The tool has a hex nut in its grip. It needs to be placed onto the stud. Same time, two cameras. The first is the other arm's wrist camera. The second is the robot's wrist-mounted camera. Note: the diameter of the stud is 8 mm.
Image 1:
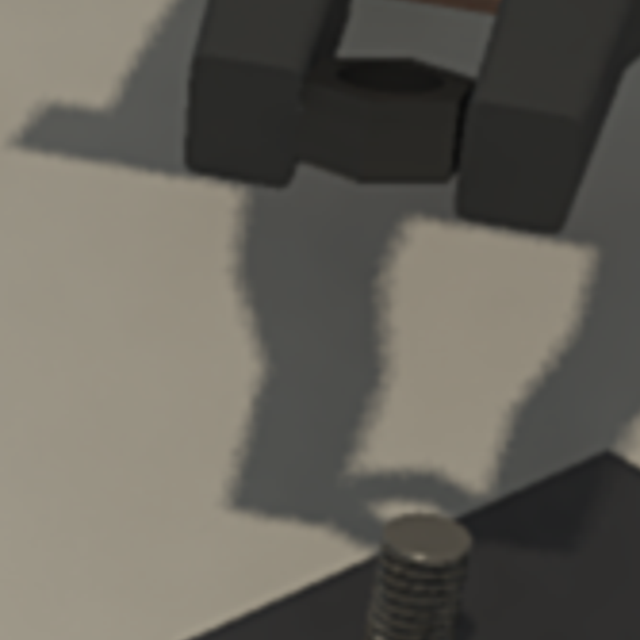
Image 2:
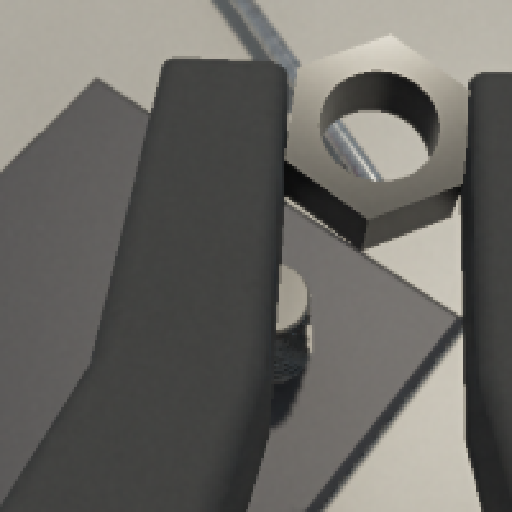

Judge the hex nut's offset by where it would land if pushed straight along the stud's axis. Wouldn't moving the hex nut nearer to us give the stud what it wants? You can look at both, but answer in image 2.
No
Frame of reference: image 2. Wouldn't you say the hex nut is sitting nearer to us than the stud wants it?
Yes
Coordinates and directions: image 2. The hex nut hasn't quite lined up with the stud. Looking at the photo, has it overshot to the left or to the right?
It has overshot to the right.
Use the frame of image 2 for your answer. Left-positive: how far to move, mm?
8.6 mm
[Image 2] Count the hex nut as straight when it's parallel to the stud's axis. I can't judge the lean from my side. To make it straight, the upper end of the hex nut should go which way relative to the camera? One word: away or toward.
away
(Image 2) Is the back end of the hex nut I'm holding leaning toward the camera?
Yes.
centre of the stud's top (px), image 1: [427, 534]
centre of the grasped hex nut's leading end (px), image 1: [381, 161]
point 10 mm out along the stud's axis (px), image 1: [443, 433]
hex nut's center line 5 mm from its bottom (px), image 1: [387, 100]
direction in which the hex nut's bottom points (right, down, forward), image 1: [-0.07, 0.87, 0.49]
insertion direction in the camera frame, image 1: [-0.08, 0.78, 0.61]
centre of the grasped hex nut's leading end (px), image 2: [372, 162]
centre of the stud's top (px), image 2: [269, 296]
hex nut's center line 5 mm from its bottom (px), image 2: [377, 135]
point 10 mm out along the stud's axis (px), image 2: [266, 246]
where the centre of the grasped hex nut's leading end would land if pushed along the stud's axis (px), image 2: [360, 338]
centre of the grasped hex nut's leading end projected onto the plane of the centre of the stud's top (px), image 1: [335, 493]
